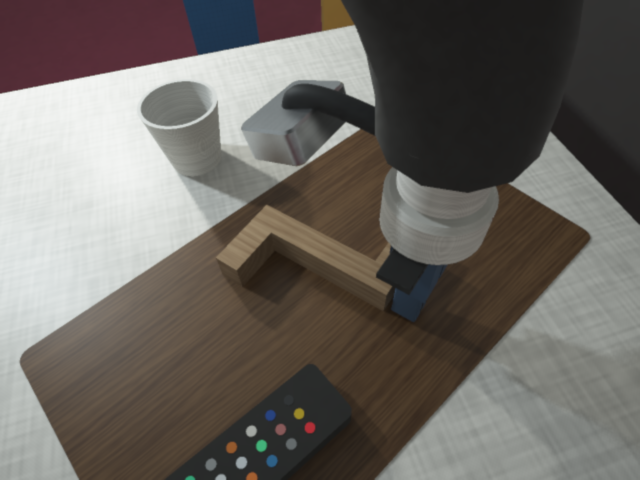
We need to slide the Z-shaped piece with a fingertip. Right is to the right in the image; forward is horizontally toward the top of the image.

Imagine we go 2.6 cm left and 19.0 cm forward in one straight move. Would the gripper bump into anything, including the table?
Yes.
